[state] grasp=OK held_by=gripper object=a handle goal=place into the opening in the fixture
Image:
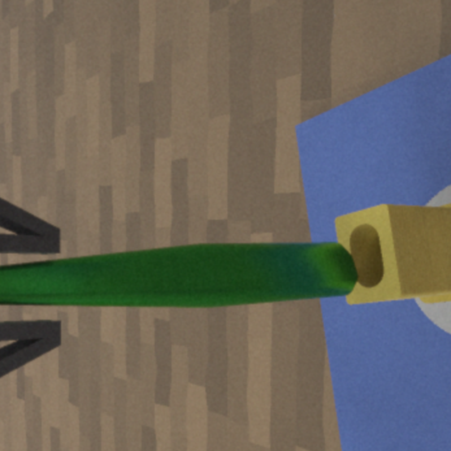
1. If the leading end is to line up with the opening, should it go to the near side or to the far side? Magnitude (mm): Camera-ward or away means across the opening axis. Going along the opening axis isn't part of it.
Near side, 3.0 mm
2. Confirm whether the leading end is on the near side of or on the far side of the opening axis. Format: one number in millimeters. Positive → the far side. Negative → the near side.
3.0
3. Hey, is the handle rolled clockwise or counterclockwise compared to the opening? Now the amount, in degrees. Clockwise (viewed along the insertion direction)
Counterclockwise, 10°
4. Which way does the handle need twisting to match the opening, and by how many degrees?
Clockwise, 10°
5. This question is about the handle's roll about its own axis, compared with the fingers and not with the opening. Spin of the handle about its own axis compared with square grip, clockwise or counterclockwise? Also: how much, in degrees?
Counterclockwise, 18°
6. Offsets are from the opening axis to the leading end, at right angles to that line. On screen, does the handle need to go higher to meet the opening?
Yes
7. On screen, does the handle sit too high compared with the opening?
No
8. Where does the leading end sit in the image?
[349, 268]
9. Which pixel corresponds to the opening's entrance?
[366, 255]
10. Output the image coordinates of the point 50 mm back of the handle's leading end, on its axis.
[196, 275]
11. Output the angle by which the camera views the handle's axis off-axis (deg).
37°
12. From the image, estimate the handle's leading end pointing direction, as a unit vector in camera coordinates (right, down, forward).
[0.82, -0.05, 0.58]
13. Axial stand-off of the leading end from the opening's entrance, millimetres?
2.9 mm
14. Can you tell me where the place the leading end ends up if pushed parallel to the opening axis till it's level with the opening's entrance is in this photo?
[356, 268]
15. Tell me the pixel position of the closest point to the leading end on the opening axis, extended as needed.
[359, 255]
